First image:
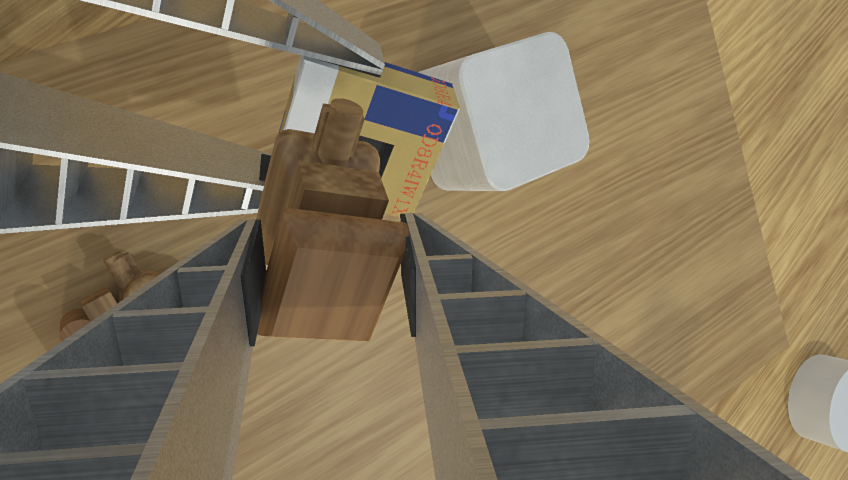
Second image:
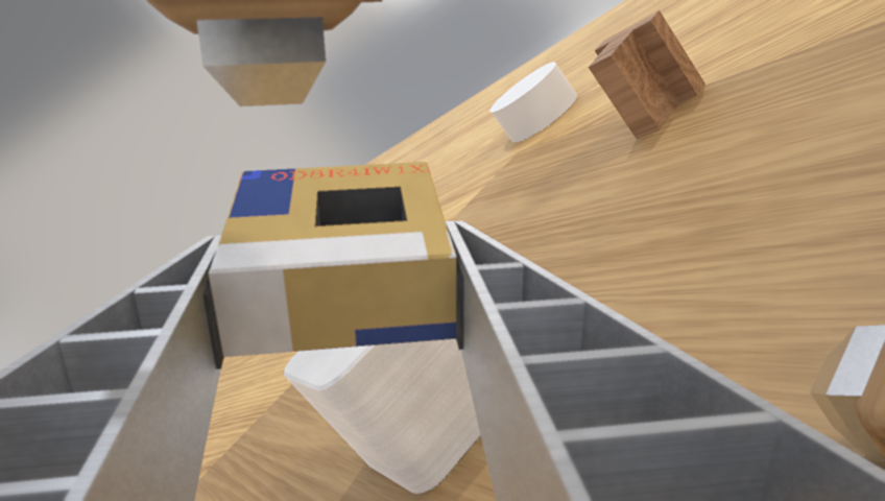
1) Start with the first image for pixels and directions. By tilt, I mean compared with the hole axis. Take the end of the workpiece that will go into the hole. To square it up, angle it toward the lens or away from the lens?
Away from the lens

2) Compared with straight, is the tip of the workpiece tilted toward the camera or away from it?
The tip is tilted 3° toward the camera.

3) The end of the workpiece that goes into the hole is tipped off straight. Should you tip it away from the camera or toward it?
away

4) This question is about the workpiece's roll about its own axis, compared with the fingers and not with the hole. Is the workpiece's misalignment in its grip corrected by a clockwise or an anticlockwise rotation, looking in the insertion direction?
Anticlockwise

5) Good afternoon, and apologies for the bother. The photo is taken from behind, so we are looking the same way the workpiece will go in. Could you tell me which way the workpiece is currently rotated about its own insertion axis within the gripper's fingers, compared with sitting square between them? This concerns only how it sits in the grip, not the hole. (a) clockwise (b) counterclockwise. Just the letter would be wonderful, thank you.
a

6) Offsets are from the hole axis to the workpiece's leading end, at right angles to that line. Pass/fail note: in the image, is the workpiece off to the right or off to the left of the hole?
Off to the left

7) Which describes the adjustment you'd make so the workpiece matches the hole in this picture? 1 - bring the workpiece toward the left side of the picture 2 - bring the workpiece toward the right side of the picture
2

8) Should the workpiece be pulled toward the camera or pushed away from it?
pushed

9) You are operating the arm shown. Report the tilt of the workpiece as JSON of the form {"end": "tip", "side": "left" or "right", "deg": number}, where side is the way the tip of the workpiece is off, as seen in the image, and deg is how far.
{"end": "tip", "side": "left", "deg": 9}

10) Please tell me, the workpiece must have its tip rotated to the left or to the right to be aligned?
To the right.

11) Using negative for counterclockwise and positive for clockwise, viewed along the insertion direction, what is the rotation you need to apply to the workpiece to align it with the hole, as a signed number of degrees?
+2°
